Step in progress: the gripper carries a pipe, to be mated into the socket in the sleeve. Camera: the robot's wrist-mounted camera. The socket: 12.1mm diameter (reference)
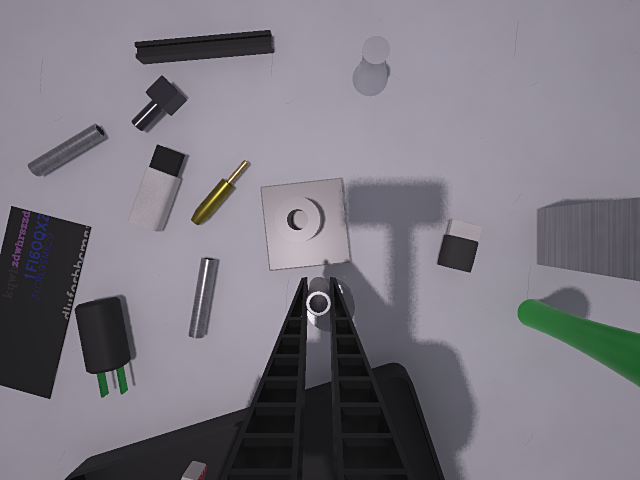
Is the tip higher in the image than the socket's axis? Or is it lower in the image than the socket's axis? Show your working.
Tip at (318, 286), socket at (297, 219)
Gap along the axis ≈ 20.6 mm
Pushed straight in, it lands at (320, 281)
Its miss has a component of 61.8 px toward the bottom of the picture
Scale that way ≈ 1.75 px/mm
Offset = 61.8 / 1.75 = 35.3 mm
=> lower
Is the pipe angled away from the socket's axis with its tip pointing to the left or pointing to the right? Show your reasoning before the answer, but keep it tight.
Tip at (318, 286)
50 mm back along its center line: (318, 303)
If it were straight, that would be at (313, 303)
The difference has a component of 5.5 px to the right
At about 2.52 px/mm, that's 5.5 / 2.52 = 2.2 mm
Its tail end leans asin(2.2 / 50) = 3° that way, so its tip points to the left
=> left
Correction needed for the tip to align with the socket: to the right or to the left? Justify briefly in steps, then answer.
Tip at (318, 286), socket at (297, 219)
Gap along the axis ≈ 20.6 mm
Pushed straight in, it lands at (320, 281)
Its miss has a component of 23.1 px to the right
Scale that way ≈ 1.75 px/mm
Offset = 23.1 / 1.75 = 13.2 mm
=> left
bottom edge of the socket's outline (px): (297, 230)
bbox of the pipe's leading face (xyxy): [309, 276, 328, 296]
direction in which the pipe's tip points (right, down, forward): [0.00, -0.02, 1.00]
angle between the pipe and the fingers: 30°
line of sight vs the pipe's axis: 8°
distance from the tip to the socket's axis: 37.6 mm
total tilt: 3°
